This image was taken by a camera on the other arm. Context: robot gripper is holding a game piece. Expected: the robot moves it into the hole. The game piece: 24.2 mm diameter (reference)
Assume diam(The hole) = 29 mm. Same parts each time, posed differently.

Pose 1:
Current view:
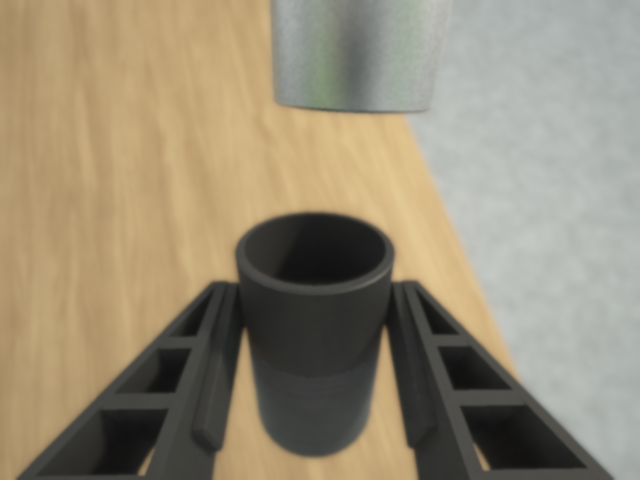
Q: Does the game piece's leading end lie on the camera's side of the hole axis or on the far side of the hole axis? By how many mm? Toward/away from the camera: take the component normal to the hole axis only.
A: 2.9 mm to the camera's side
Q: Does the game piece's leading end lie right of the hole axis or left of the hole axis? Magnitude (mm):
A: 5.6 mm right
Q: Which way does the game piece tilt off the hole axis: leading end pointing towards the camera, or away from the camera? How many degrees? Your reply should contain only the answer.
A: 2° towards

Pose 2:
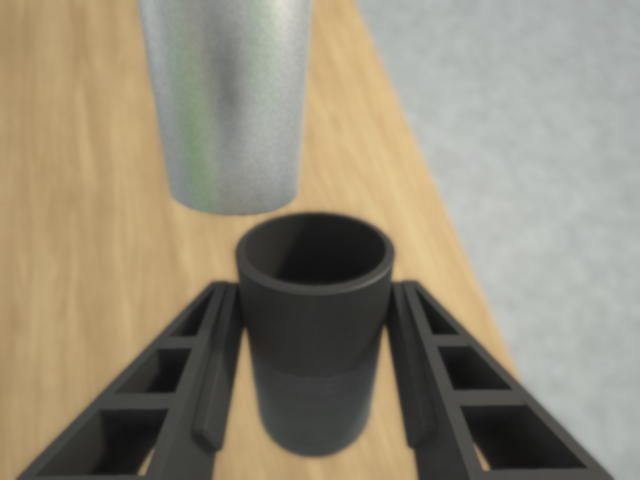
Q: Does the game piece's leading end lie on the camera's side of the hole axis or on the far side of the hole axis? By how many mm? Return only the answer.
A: 4.2 mm to the far side
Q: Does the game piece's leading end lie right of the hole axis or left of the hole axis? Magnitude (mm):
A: 15.0 mm left
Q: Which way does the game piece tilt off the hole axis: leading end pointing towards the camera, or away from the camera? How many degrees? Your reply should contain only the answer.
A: 2° away

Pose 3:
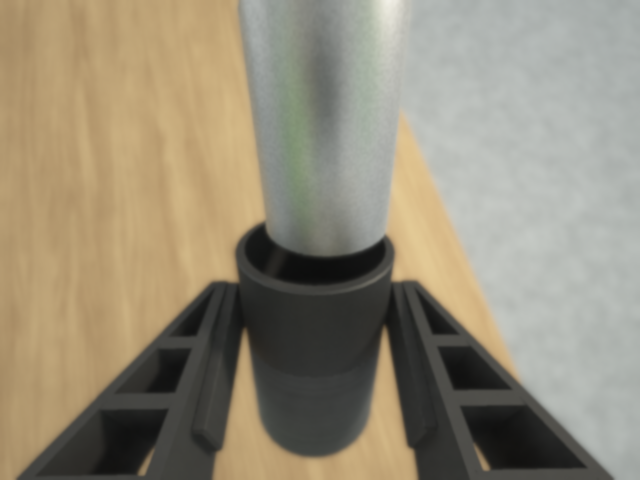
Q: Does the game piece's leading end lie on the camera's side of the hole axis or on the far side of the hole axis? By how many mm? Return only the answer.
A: 0.8 mm to the far side
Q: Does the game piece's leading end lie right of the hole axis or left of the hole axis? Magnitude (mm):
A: 2.2 mm right
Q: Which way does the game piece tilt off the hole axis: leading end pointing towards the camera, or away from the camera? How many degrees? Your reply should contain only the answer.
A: 3° away

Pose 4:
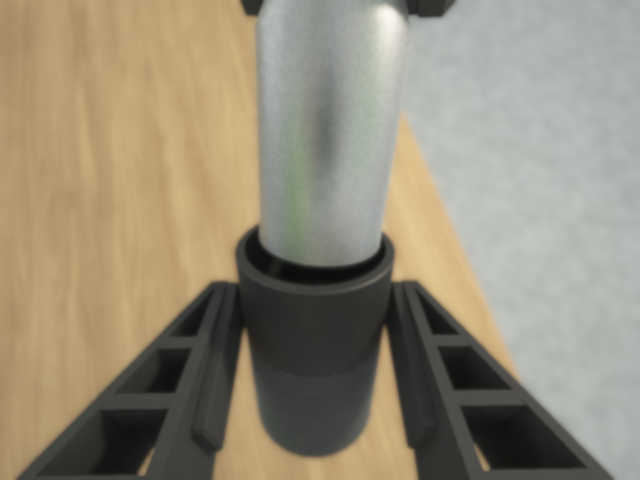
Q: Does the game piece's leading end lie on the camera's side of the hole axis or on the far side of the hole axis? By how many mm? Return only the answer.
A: 0.3 mm to the camera's side
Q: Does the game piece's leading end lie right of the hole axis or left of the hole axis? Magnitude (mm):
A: 0.9 mm right
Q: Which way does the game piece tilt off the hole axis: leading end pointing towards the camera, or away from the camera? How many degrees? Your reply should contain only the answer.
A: 4° towards

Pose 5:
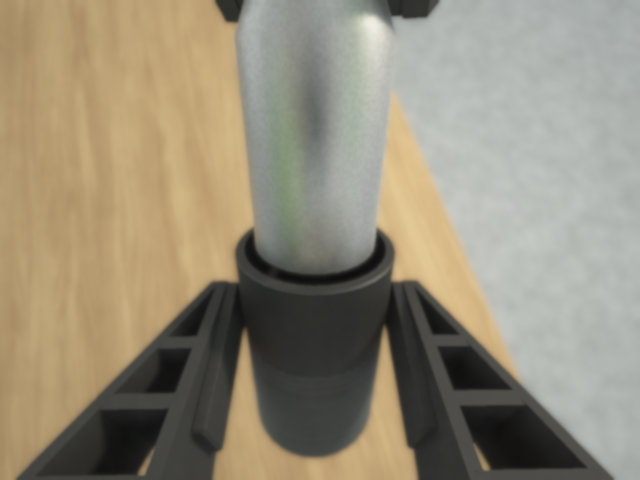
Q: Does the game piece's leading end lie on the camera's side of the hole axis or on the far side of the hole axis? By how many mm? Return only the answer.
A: 0.0 mm
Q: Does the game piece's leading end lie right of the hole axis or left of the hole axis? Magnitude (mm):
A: 0.1 mm left
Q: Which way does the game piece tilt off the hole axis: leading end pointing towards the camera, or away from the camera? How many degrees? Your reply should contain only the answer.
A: 0°

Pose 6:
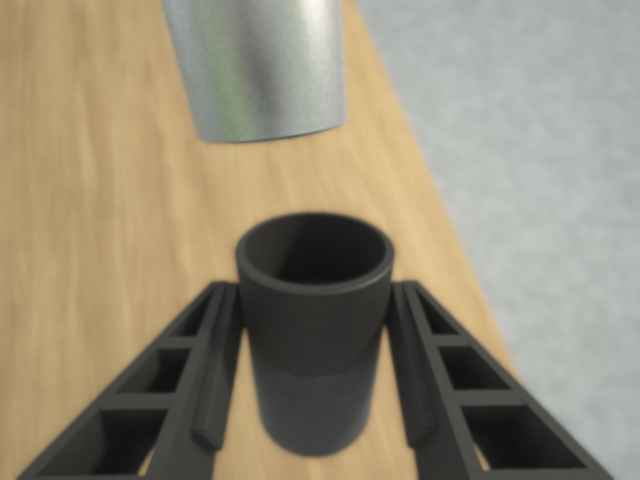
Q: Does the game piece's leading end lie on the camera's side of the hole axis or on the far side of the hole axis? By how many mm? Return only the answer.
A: 1.5 mm to the camera's side
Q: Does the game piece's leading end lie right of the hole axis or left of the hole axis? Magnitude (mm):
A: 7.1 mm left
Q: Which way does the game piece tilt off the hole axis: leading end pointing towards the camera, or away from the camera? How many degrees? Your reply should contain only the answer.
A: 2° towards

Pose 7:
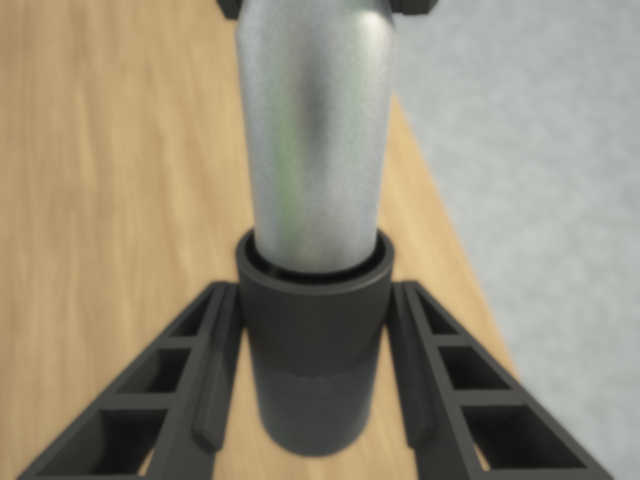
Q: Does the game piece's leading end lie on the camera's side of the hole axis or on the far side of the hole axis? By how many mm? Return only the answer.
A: 0.0 mm
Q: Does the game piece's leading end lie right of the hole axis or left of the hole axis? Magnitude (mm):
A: 0.0 mm
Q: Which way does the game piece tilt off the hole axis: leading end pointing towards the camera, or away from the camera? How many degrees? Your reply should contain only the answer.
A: 0°

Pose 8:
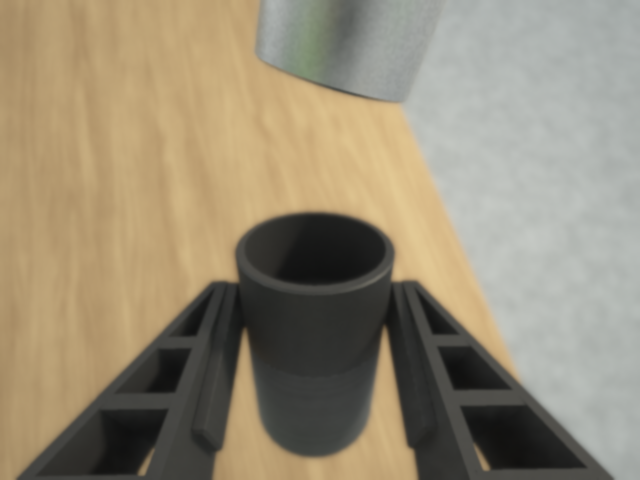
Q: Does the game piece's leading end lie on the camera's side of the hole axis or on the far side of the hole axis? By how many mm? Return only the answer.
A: 1.6 mm to the camera's side
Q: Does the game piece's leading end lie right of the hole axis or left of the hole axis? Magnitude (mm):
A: 2.6 mm right
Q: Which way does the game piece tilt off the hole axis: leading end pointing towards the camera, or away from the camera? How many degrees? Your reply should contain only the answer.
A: 6° away
